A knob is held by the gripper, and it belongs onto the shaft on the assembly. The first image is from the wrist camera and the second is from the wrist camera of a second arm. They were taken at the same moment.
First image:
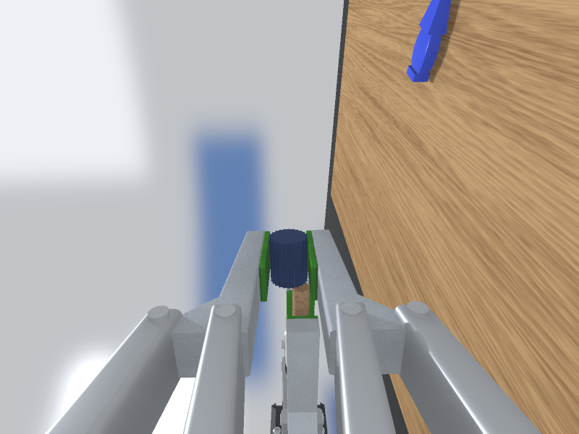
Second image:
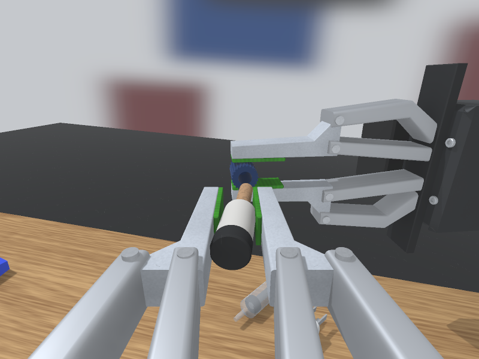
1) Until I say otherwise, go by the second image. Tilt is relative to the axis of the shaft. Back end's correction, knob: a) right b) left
a
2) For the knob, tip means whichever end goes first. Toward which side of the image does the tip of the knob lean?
Right
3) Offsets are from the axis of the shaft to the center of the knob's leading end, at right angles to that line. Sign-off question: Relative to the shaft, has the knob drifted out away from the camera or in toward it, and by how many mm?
In toward the camera, 4 mm
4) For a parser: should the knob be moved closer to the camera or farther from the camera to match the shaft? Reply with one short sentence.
It should be moved farther from the camera.
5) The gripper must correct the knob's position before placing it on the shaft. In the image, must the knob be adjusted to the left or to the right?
To the right
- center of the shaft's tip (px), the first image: (301, 286)
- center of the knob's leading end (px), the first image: (289, 278)
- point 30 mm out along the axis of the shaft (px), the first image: (302, 223)
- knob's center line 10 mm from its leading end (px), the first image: (288, 255)
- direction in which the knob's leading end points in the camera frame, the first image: [0.02, 0.94, 0.34]
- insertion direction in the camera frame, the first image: [0.01, 0.84, 0.54]
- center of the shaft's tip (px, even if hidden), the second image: (246, 188)
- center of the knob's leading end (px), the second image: (245, 178)
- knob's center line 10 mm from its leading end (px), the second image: (243, 171)
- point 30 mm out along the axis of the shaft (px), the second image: (250, 170)
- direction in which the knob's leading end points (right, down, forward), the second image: [0.10, 0.36, -0.93]
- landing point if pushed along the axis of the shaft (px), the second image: (244, 180)
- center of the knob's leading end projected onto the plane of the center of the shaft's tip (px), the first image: (289, 285)
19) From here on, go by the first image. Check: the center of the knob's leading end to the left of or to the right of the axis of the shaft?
left
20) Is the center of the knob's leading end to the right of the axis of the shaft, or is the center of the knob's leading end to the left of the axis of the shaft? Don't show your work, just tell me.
left
